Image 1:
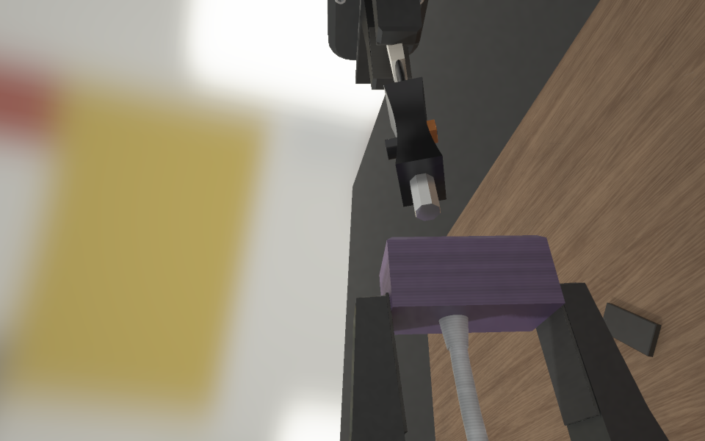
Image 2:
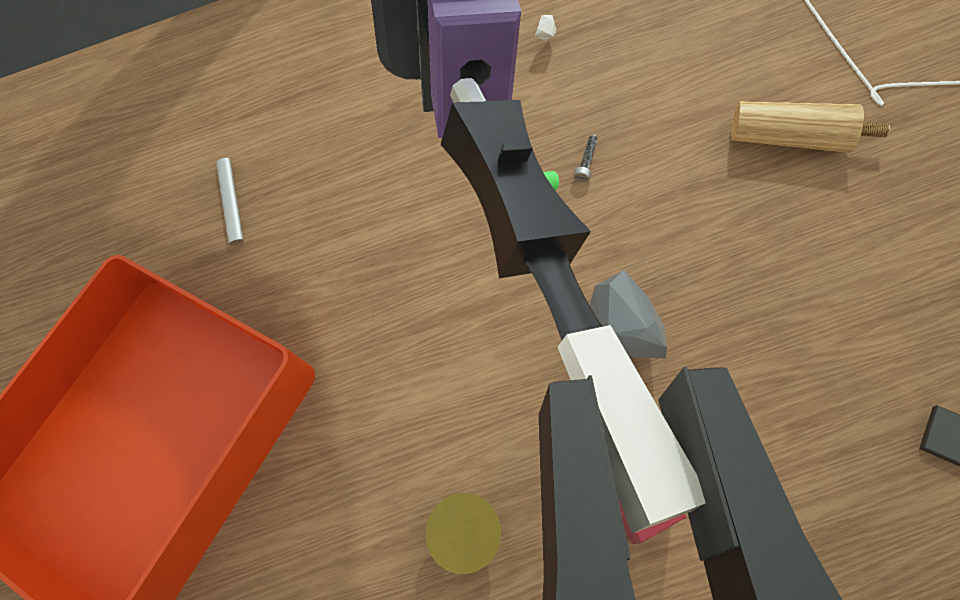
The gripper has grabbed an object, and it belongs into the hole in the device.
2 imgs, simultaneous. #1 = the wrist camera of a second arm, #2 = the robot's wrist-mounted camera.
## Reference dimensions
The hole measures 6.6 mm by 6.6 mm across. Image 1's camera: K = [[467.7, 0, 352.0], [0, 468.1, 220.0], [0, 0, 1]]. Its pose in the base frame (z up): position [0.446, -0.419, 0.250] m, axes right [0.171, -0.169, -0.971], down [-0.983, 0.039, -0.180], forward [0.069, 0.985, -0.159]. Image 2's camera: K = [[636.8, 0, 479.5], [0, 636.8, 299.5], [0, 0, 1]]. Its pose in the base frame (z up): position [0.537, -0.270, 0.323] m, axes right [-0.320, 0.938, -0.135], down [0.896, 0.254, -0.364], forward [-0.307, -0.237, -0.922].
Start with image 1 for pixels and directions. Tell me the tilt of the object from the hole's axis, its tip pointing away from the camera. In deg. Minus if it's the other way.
-11
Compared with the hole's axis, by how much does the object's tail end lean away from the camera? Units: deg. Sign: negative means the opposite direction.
11
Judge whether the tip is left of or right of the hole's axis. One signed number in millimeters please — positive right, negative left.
-2.1
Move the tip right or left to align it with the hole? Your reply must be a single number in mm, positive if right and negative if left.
2.1
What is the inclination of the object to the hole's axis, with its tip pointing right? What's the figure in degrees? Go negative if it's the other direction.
2
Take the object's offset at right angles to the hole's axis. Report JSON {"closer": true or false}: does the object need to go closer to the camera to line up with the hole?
{"closer": false}
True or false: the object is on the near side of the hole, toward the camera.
True
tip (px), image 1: [427, 212]
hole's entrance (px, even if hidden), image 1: [443, 251]
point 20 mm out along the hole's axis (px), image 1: [432, 180]
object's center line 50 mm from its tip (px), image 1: [403, 90]
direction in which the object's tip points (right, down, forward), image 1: [0.04, 0.74, -0.67]
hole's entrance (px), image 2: [475, 73]
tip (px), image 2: [463, 89]
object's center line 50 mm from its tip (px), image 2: [558, 284]
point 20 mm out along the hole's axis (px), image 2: [489, 140]
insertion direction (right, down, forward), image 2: [-0.15, -0.86, 0.48]
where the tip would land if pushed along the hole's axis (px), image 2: [458, 62]
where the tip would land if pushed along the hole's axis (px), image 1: [432, 243]
